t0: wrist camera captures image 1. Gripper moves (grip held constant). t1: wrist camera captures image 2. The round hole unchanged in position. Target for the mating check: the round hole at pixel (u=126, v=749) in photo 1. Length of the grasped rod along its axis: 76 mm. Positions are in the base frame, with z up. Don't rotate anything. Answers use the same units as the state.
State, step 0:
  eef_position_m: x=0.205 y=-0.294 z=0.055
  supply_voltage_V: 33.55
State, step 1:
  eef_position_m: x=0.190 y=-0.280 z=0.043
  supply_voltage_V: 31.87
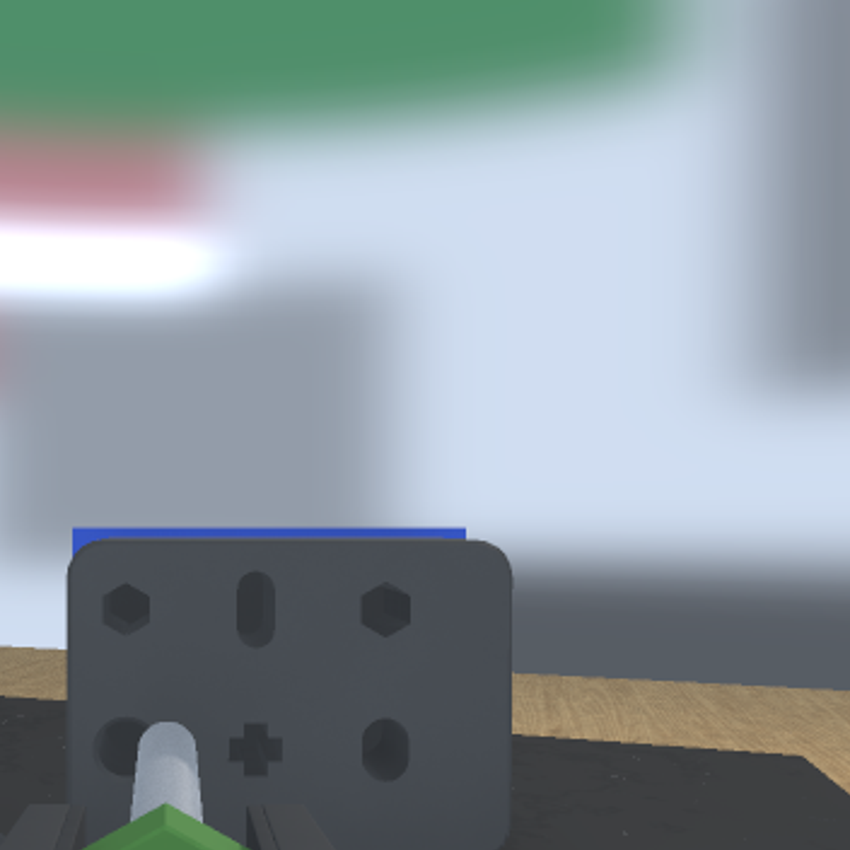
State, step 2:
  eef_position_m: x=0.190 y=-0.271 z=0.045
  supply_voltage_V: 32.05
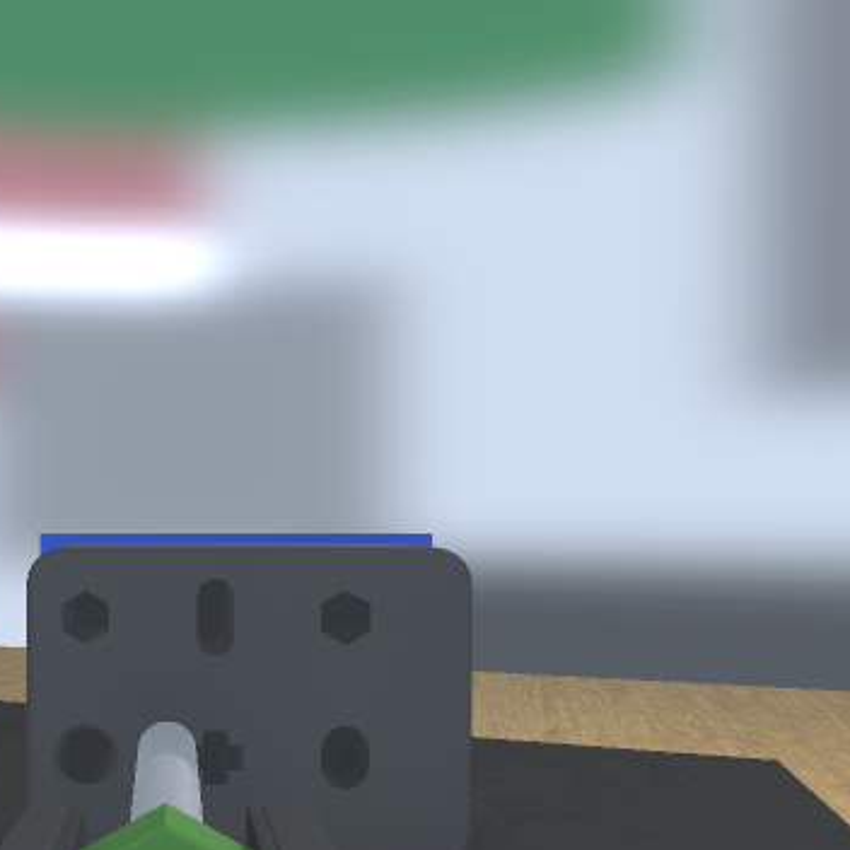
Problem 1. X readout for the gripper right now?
0.190
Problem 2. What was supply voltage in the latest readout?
32.05 V
